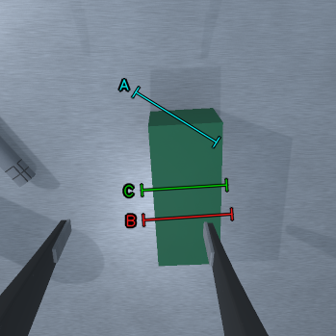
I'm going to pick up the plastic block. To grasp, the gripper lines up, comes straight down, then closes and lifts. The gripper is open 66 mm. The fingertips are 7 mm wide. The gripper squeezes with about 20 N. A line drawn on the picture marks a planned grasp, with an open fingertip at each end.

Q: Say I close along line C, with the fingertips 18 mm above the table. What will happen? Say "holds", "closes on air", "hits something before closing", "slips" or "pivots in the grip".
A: holds
